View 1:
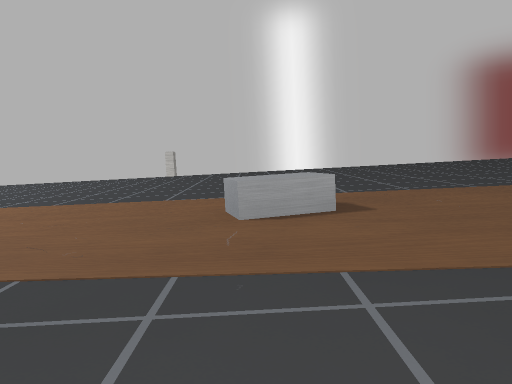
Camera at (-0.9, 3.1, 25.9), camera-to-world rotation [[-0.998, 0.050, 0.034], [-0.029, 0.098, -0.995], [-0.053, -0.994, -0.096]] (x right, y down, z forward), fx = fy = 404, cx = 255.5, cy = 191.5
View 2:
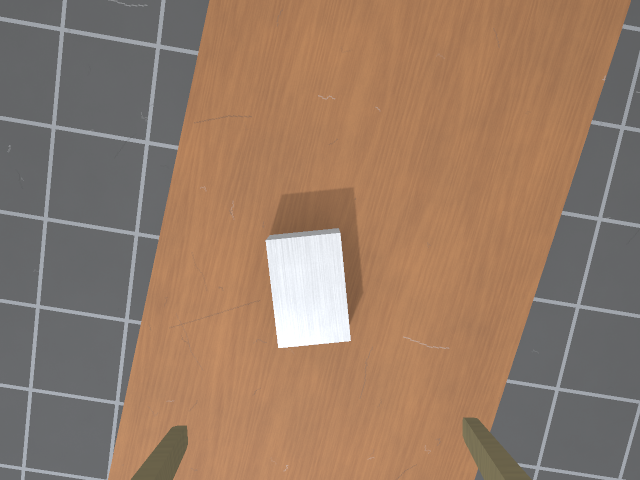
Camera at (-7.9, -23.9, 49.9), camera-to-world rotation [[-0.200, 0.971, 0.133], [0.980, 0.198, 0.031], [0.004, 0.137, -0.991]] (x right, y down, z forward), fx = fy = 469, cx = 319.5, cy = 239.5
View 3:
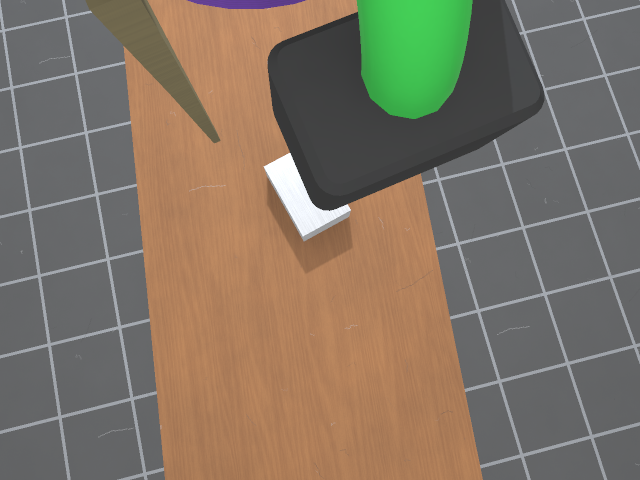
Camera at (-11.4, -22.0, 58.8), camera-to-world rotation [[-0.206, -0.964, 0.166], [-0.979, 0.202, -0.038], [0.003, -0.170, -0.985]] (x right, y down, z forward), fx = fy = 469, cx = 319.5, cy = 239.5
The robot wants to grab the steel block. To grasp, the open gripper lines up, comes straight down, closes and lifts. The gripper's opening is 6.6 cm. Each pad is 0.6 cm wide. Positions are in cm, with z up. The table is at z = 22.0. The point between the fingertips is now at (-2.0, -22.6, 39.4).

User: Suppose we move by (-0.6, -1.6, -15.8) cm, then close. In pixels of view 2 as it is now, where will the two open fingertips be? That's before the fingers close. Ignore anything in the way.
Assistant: (238, 267) and (353, 264)

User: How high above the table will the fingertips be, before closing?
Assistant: 1.6 cm

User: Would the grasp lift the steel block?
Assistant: Yes.

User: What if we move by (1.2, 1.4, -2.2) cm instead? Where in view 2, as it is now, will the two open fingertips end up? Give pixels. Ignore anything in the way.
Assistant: (248, 439) and (475, 433)

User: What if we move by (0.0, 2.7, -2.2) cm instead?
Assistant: (299, 408) and (528, 402)

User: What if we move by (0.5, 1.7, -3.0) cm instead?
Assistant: (267, 406) and (484, 400)
